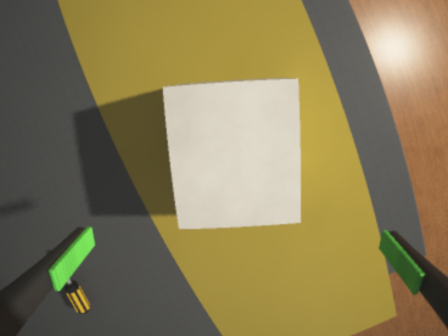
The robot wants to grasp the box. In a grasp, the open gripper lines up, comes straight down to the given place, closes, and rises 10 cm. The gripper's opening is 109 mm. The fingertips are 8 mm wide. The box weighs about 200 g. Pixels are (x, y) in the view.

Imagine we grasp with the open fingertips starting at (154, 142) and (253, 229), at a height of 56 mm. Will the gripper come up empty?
Yes
